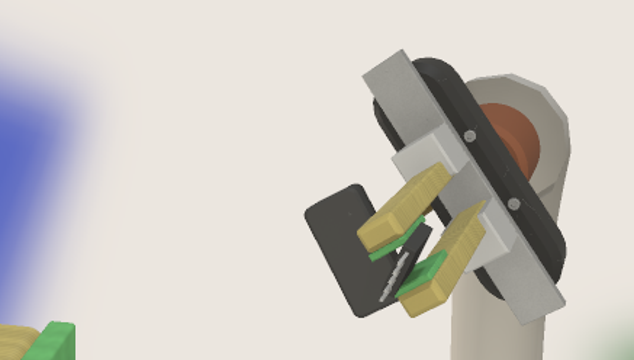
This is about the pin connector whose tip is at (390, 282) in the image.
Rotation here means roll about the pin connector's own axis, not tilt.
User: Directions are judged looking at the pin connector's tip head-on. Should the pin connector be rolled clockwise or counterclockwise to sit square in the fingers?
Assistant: Clockwise
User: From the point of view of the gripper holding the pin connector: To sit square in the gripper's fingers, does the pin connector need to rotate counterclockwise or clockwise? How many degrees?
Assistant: Counterclockwise, 31°
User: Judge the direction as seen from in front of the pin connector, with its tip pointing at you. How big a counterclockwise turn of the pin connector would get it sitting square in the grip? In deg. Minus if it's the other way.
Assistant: -31
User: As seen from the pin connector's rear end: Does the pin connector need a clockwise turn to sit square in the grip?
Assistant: No
